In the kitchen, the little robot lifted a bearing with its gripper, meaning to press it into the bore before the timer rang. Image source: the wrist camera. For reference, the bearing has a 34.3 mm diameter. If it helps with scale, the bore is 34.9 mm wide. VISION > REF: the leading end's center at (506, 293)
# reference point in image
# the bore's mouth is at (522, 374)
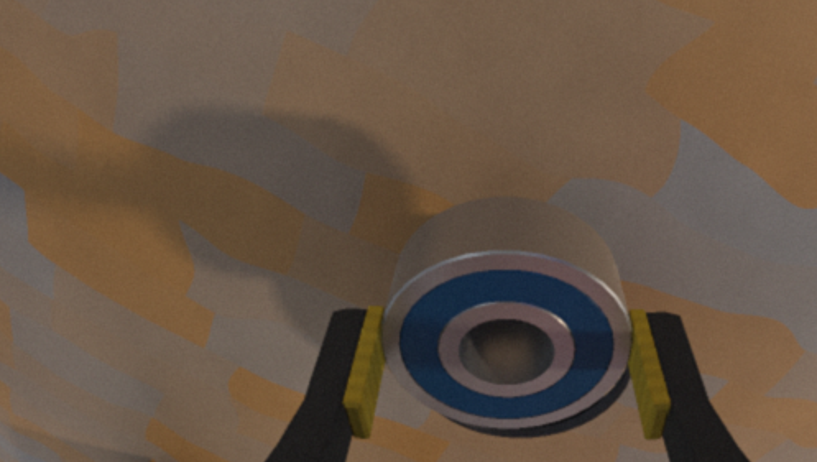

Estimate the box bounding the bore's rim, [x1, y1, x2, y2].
[422, 300, 620, 432]
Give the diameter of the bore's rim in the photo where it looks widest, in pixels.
198
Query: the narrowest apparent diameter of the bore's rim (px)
132
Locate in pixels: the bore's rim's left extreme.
(423, 373)
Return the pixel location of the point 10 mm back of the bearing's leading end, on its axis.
(506, 339)
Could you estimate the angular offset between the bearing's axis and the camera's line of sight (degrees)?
40
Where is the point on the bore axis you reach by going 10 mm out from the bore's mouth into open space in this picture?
(523, 418)
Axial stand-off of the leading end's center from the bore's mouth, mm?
2 mm
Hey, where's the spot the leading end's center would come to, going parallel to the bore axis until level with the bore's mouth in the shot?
(506, 286)
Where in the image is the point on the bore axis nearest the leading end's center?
(522, 381)
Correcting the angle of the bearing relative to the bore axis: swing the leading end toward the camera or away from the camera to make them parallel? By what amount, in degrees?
0°
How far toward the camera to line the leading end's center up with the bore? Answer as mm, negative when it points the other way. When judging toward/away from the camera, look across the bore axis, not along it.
-20
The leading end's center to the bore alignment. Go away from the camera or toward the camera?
away
